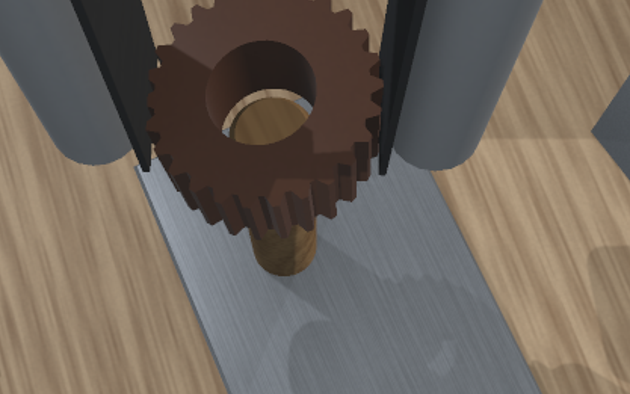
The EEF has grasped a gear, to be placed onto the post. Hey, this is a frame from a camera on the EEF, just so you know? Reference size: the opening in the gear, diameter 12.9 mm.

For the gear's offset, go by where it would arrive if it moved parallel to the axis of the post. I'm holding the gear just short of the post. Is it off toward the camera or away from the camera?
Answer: It's off toward the camera.
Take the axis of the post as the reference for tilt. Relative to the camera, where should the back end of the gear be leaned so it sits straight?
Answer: Away from the camera
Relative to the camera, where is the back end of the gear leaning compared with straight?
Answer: Toward the camera
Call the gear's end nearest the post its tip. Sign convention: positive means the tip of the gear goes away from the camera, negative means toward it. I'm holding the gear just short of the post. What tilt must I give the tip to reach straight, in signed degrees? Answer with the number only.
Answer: -2
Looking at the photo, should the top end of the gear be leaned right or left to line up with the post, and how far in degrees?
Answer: Right, 4°
